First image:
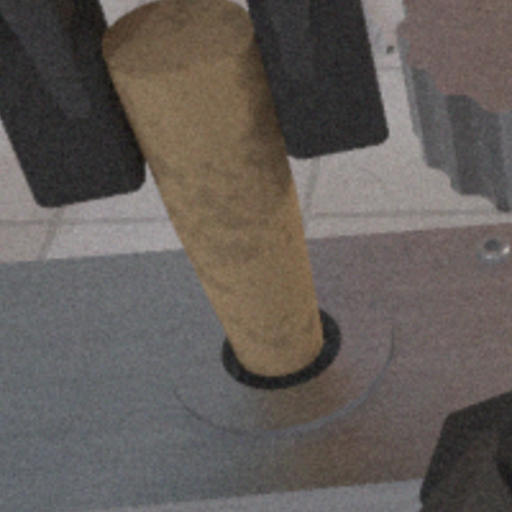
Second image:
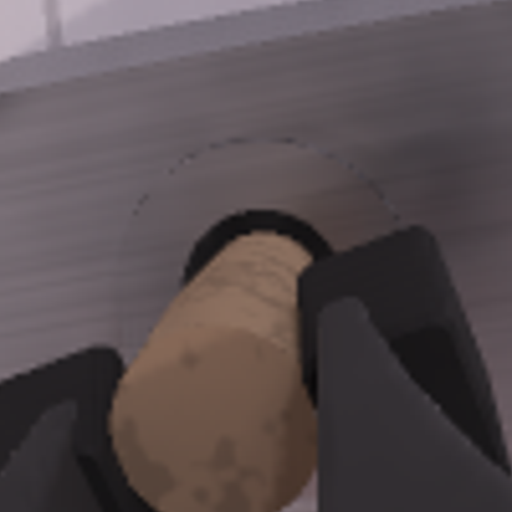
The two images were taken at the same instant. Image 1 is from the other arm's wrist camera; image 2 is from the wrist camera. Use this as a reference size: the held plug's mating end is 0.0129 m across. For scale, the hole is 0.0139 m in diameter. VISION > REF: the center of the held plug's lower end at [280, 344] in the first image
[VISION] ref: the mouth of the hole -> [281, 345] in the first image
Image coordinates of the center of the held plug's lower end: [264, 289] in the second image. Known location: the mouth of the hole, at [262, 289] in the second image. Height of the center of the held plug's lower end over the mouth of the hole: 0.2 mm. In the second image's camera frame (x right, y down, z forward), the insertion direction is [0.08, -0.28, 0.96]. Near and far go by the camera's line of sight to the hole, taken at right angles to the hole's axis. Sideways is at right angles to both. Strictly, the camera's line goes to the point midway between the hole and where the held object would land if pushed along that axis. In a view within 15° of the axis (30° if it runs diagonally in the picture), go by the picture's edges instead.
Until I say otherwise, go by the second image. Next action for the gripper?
It's lined up and straight, so guide it straight in.
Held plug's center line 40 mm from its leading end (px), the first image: [182, 48]
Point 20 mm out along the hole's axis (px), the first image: [238, 214]
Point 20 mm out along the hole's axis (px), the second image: [244, 346]
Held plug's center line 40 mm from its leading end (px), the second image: [218, 423]
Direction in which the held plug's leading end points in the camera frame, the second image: [0.08, -0.28, 0.95]
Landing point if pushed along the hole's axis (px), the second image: [264, 289]
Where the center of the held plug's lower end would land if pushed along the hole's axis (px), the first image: [280, 345]
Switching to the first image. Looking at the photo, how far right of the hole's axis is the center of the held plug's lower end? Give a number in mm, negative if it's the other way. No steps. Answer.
-0.1
